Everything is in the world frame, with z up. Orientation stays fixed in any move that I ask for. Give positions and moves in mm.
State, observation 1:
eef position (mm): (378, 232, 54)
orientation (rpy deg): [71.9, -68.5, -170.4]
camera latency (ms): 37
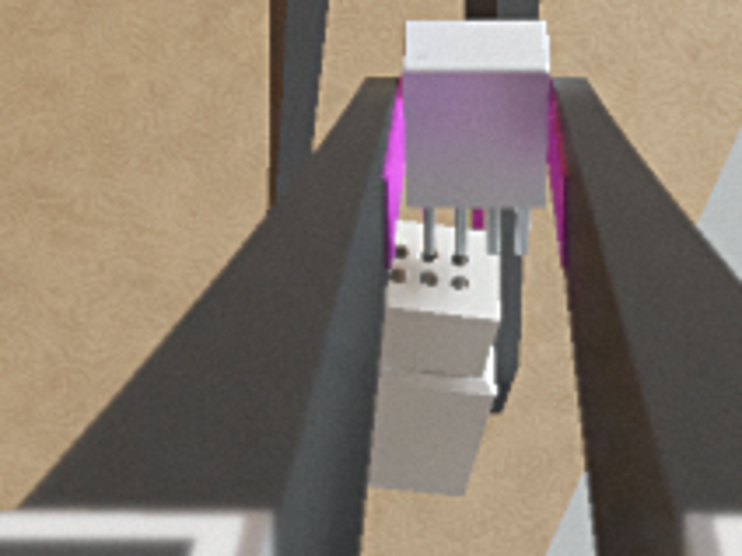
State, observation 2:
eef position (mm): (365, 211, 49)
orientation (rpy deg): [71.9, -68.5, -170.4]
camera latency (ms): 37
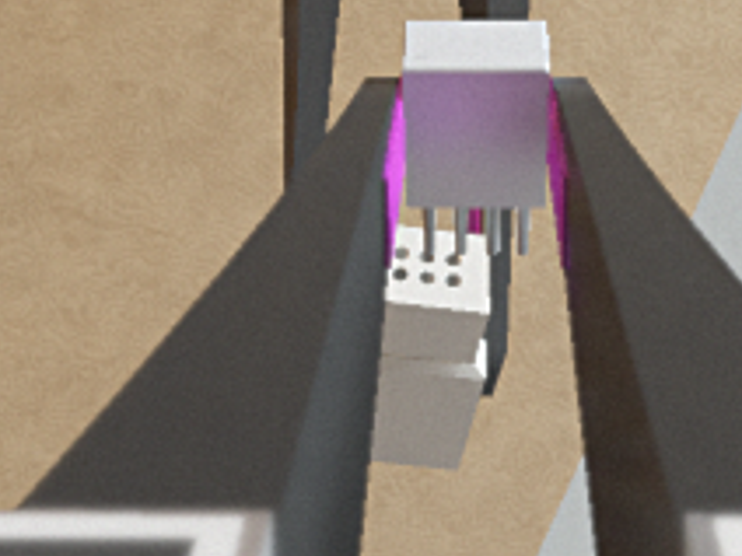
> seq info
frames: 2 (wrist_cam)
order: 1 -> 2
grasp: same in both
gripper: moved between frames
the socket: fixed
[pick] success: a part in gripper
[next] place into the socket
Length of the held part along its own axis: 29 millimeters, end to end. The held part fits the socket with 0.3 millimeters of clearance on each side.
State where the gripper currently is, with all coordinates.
(365, 211, 49)

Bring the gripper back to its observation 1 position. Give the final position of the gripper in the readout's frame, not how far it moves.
(378, 232, 54)
